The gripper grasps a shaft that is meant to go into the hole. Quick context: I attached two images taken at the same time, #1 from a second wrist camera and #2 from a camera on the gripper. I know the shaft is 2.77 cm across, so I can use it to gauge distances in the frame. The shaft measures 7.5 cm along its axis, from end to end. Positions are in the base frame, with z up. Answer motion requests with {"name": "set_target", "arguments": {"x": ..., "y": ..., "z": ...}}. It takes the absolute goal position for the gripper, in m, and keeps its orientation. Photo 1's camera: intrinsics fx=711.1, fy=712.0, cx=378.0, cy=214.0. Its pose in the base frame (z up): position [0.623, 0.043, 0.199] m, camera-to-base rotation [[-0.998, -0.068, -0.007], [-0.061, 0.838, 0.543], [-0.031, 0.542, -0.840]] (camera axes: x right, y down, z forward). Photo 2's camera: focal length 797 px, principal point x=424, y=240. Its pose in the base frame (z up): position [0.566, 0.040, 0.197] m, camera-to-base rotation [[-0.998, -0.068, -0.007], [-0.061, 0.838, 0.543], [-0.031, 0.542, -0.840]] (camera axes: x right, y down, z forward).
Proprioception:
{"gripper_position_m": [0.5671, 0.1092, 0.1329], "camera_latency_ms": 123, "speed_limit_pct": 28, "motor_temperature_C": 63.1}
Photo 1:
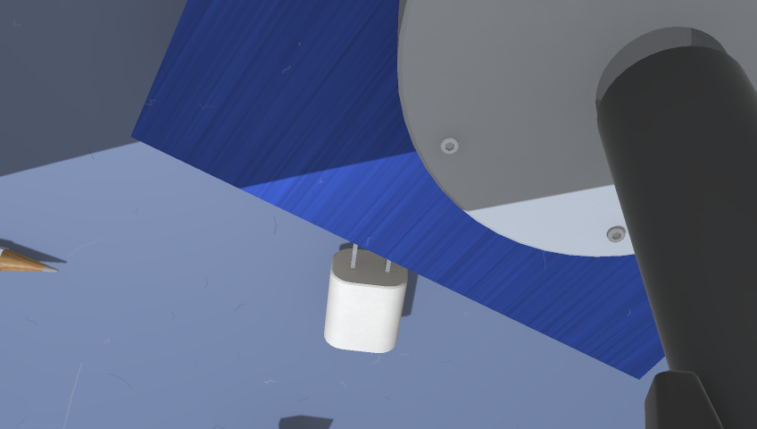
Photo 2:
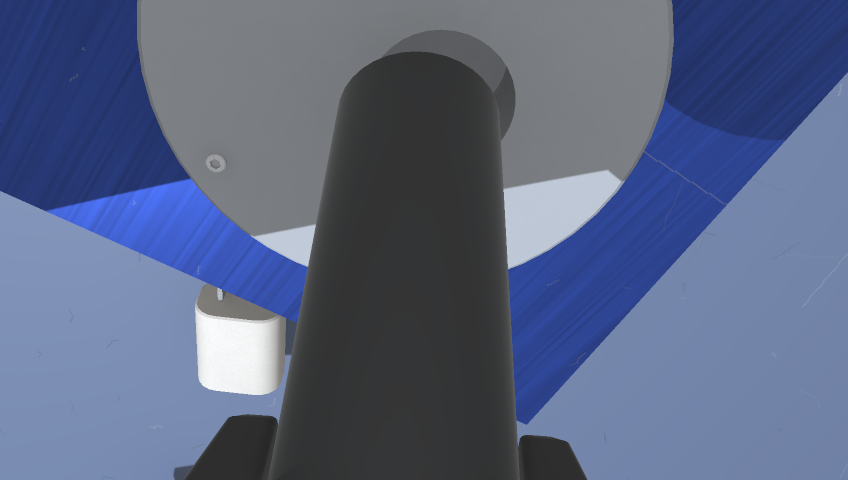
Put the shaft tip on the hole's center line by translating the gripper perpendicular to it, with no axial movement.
{"name": "set_target", "arguments": {"x": 0.5632, "y": 0.1122, "z": 0.1329}}
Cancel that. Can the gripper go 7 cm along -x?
{"name": "set_target", "arguments": {"x": 0.4971, "y": 0.1092, "z": 0.1329}}
